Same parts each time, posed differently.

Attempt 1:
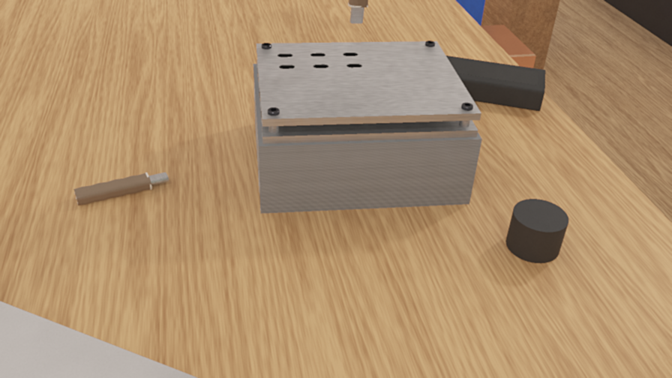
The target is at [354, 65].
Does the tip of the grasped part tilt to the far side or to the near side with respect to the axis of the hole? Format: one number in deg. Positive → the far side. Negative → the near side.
2

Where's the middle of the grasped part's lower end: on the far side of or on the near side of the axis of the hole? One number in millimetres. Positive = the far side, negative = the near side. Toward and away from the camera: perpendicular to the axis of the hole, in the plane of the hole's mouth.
2.1

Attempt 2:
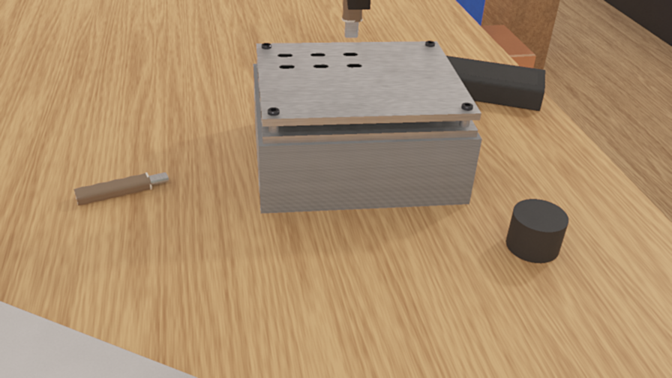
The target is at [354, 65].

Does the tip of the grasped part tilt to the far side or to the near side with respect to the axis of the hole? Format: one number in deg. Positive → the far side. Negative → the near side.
5

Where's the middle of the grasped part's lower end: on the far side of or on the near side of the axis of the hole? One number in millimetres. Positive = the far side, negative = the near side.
-11.8

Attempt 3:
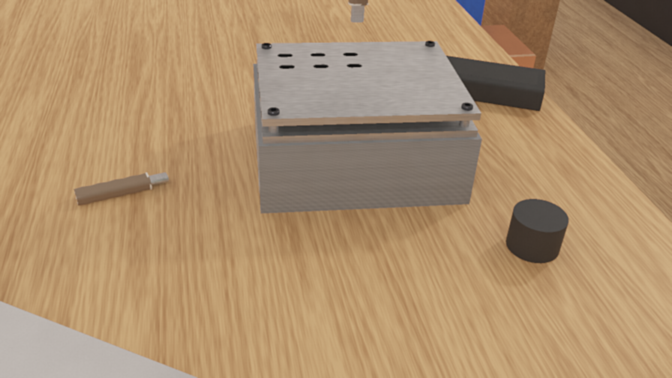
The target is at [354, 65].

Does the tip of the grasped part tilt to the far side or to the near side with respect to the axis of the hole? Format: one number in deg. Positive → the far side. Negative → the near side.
0

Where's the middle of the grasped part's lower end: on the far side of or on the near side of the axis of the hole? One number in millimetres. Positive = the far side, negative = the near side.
0.0

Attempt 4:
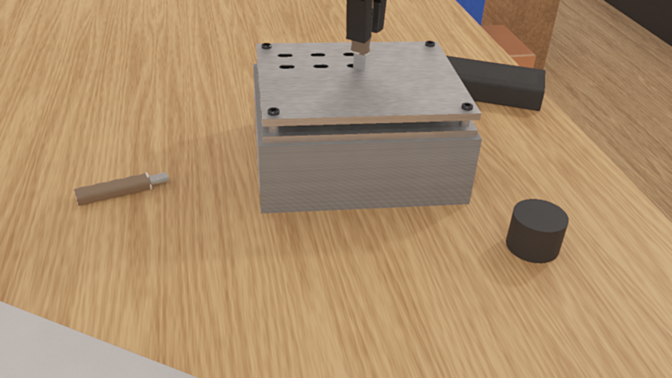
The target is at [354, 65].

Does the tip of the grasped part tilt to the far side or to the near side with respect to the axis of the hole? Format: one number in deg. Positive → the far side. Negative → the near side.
0

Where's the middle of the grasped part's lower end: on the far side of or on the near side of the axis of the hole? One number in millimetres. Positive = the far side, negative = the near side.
-3.3

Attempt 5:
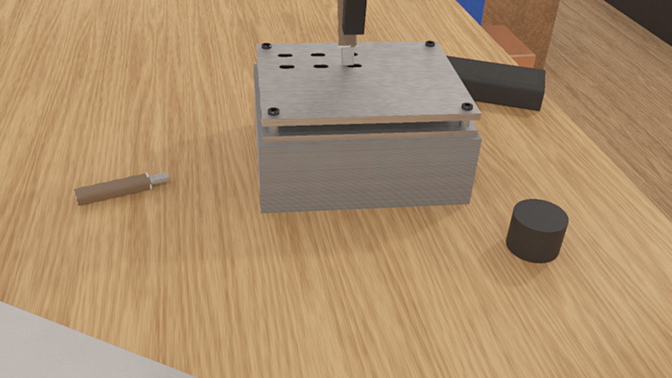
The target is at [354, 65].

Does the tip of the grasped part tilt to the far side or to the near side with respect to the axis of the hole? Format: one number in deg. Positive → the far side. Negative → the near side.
-18

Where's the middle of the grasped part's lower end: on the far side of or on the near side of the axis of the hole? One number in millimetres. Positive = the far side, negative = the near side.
-0.7
